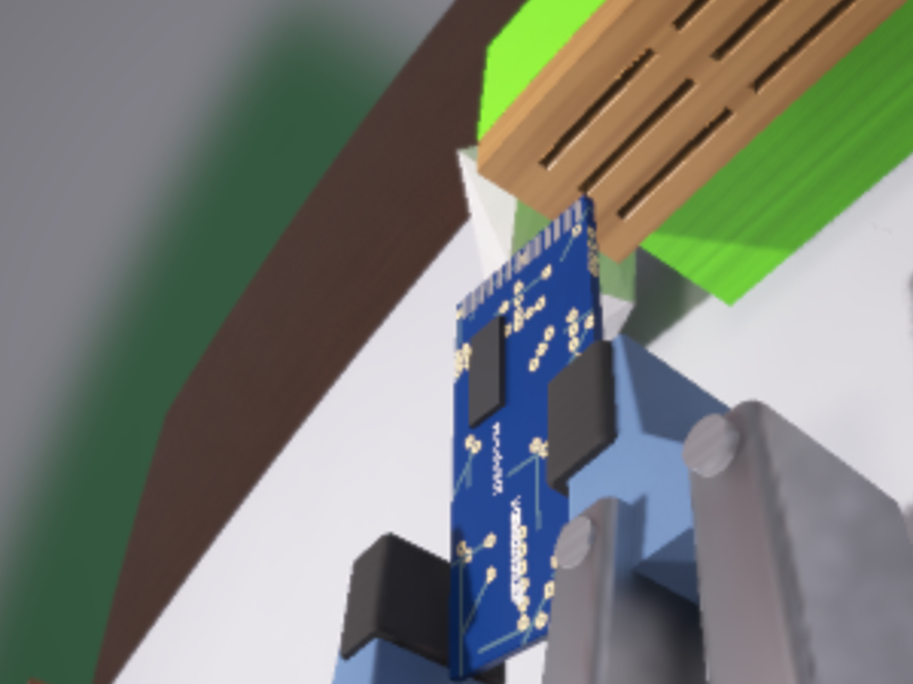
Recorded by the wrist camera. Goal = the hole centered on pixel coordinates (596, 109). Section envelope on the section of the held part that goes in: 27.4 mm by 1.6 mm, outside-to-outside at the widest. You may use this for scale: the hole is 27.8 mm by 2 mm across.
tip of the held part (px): [521, 253]
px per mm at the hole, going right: 6.2
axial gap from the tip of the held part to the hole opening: 37.2 mm
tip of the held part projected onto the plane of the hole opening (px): [526, 119]
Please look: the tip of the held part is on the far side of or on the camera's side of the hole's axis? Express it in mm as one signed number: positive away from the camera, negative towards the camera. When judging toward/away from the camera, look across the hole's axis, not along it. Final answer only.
+1.5
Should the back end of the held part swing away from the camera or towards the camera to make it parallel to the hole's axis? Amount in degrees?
towards, 10 degrees
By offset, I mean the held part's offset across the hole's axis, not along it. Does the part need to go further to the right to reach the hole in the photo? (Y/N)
Y
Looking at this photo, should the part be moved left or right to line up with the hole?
It should be moved right.
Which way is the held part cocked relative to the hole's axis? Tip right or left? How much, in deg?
left, 1 degree
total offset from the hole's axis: 11.3 mm
